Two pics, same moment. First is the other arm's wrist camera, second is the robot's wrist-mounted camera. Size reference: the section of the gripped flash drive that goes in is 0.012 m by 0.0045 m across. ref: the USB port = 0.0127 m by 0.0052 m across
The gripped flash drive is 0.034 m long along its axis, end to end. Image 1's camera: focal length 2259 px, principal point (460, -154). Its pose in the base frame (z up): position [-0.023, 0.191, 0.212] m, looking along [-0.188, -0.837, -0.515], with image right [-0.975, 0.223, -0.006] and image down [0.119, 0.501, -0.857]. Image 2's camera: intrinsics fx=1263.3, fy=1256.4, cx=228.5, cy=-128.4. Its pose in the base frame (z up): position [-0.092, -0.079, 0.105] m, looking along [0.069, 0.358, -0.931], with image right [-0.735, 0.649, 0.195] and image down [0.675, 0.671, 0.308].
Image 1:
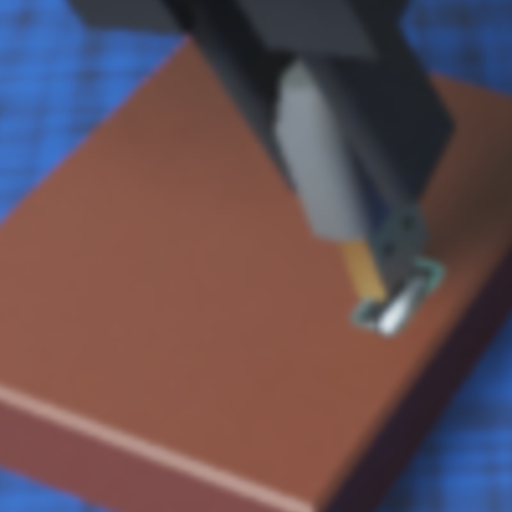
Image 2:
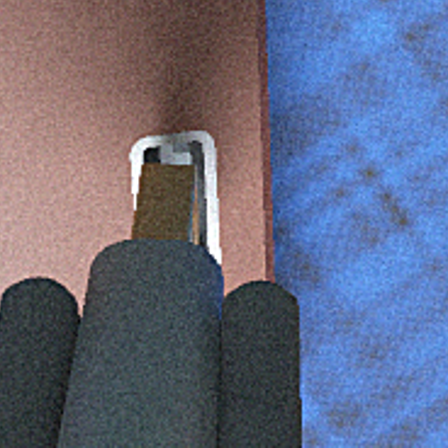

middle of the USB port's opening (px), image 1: (398, 294)
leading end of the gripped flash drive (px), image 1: (395, 267)
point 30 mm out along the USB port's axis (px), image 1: (393, 108)
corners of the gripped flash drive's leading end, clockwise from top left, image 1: (402, 234), (431, 238), (387, 302), (357, 297)
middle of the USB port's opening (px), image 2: (176, 208)
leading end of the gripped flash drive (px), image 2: (170, 221)
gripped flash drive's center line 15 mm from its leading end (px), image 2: (156, 361)
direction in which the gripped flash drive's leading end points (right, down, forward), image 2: [0.03, -0.41, 0.91]
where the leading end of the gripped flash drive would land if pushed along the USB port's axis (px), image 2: (164, 199)
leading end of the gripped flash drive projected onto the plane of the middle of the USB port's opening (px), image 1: (395, 287)

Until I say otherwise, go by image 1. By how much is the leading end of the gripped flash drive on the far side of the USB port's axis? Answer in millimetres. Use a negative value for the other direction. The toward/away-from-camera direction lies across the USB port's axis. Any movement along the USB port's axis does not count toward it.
1.4

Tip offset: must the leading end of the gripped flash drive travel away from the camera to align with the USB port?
no

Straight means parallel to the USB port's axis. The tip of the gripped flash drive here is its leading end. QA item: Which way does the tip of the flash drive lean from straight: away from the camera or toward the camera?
The tip leans 2° toward the camera.

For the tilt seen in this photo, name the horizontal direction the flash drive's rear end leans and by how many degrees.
Left, 14°

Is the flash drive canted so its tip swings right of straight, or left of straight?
Right
